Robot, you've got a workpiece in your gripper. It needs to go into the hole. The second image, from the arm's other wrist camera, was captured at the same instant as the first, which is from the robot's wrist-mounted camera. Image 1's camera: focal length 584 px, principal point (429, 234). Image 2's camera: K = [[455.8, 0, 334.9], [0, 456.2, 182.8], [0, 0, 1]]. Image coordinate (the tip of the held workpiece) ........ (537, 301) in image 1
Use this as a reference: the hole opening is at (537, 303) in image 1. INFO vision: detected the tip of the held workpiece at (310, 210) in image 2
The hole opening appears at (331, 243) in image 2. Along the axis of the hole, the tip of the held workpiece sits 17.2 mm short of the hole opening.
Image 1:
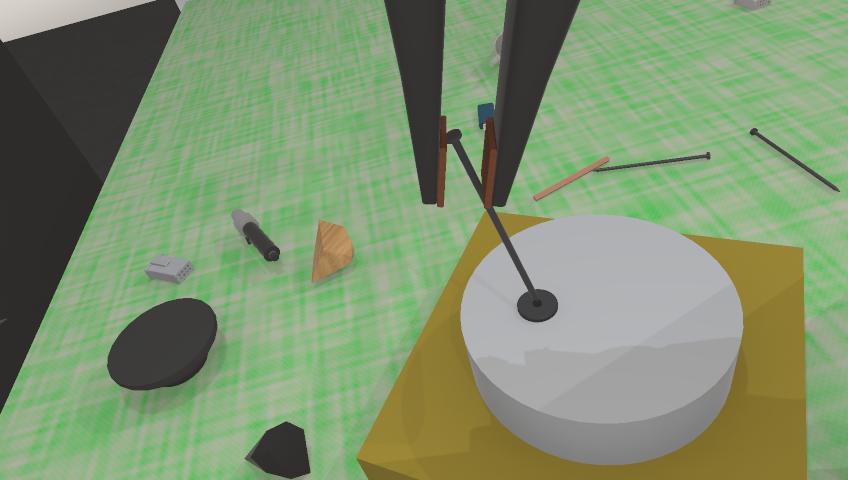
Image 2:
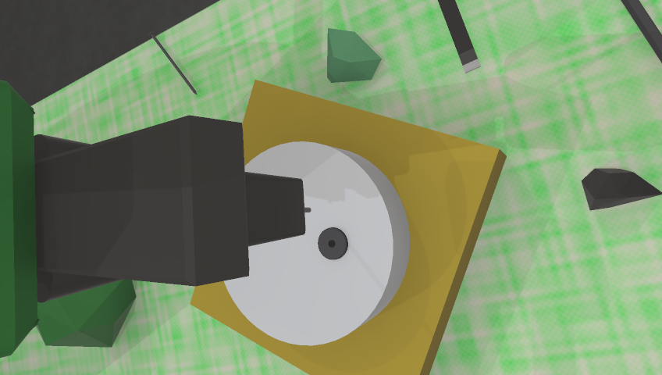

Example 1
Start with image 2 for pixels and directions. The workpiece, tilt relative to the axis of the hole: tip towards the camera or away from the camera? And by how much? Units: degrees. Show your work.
If it were straight, the workpiece would be seen about 28° from end-on
It's seen about 15° from end-on
Its back end leans 28 - 15 = 13° towards the camera, so its tip points away from the camera
Final answer: 13° away
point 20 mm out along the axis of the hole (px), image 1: (531, 260)
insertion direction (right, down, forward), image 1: [0.20, 0.74, 0.65]
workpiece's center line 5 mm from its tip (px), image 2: (307, 210)
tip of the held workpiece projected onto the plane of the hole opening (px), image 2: (330, 209)
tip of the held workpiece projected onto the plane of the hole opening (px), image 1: (541, 337)
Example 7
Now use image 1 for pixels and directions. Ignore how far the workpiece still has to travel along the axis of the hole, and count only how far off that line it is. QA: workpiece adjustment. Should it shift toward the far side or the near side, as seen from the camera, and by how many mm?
Far side, 14.2 mm
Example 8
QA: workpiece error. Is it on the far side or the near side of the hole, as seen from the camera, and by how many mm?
Near side, 14.2 mm
